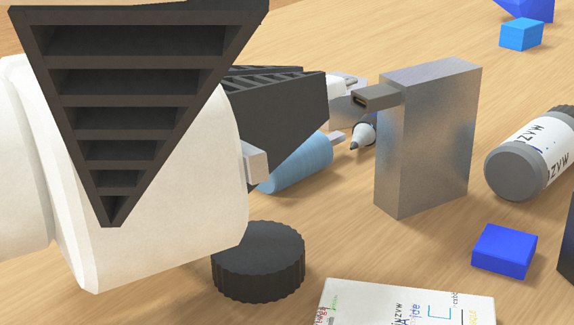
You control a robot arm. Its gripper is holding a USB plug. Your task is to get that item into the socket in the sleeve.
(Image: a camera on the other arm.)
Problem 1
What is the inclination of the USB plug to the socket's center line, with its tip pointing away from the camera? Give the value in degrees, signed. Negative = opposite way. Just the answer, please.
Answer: 0.4
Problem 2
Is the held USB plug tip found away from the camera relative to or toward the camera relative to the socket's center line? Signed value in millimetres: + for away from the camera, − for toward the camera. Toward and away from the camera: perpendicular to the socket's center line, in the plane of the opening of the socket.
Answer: -4.8
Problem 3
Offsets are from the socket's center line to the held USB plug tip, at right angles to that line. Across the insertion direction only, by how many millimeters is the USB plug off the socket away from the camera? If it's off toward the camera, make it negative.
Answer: -4.8 mm
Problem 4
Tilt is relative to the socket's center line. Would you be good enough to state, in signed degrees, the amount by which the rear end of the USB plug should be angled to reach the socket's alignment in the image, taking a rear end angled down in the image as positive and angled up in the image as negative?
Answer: -5.0°
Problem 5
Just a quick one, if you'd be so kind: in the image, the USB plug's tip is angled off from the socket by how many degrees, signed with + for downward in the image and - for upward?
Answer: -5.0°
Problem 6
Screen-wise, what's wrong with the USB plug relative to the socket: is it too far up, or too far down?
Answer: It's too far up on the screen.
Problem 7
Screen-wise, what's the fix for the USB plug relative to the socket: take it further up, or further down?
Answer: Take it further down on the screen.
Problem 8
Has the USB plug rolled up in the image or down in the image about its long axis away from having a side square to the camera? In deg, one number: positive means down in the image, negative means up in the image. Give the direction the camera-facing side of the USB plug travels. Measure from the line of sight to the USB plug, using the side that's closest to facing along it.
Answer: 18.5
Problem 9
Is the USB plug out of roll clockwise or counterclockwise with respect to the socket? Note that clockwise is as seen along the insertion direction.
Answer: Counterclockwise
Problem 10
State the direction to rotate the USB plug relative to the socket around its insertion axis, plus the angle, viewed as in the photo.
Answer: clockwise, 9.6°
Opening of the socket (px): (359, 102)
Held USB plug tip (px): (351, 79)
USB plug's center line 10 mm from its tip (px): (331, 86)
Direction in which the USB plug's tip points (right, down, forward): [0.84, -0.34, 0.43]
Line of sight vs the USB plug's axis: 56.4 degrees
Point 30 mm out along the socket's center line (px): (295, 119)
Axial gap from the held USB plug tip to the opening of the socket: 4.1 mm
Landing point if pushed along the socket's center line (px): (360, 77)
